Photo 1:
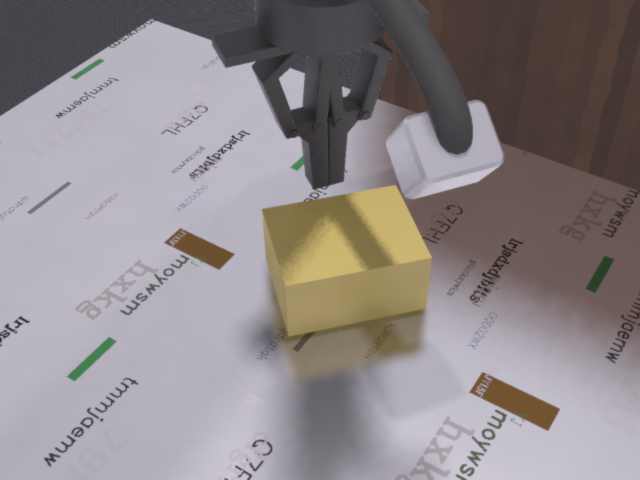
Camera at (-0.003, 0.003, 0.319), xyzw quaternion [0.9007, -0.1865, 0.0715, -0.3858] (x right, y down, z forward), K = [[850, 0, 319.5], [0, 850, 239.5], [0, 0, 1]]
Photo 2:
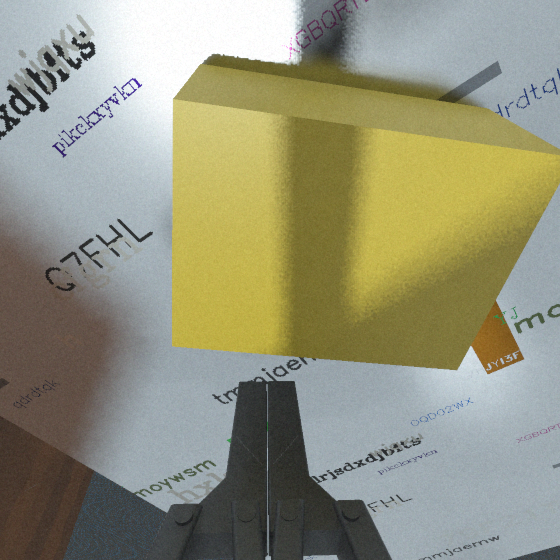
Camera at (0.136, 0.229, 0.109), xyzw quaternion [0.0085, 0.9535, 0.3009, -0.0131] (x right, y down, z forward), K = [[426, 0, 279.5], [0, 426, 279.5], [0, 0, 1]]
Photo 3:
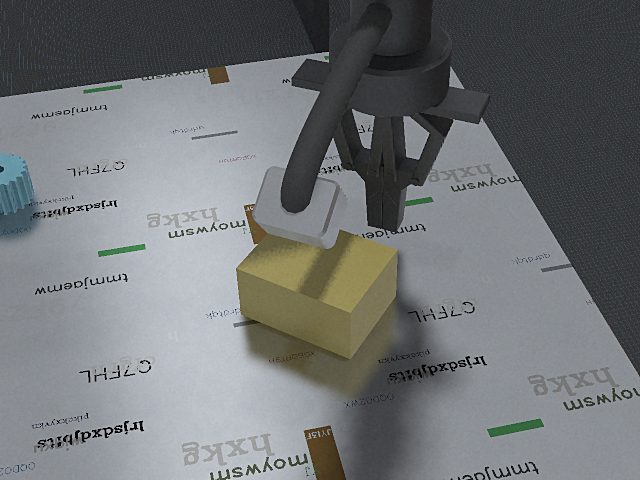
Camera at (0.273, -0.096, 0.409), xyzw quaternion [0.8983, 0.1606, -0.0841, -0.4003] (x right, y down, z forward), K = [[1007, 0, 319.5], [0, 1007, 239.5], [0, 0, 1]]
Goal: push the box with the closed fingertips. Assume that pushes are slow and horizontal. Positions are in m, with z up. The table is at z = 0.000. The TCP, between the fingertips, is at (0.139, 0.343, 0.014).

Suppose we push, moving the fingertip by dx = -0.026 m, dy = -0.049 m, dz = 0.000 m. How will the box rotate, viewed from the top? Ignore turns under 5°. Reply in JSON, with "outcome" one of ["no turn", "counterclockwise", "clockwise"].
{"outcome": "counterclockwise"}

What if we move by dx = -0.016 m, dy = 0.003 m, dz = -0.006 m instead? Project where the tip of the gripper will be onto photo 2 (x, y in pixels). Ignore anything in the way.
(313, 384)
